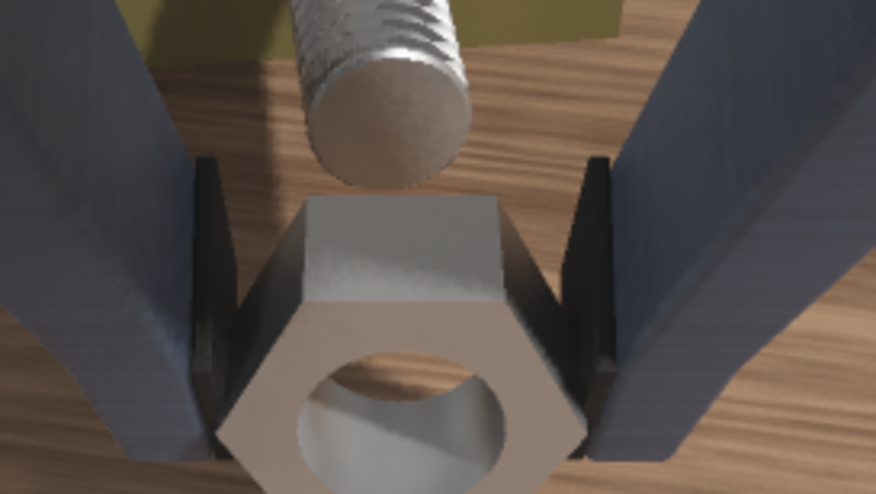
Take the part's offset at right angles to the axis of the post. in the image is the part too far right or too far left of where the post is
too far left
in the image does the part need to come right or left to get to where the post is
right
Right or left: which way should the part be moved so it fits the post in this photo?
right
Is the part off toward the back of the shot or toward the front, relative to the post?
Toward the back
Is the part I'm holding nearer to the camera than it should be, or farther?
It's farther than it should be.
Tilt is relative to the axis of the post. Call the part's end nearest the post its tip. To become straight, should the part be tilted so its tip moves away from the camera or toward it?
It should be tilted so its tip moves toward the camera.
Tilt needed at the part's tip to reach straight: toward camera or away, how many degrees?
Toward, 7°
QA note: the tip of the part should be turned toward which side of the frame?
Left
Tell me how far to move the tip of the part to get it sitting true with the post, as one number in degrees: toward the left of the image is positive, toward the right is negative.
5°
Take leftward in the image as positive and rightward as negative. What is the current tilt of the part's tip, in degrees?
-5°
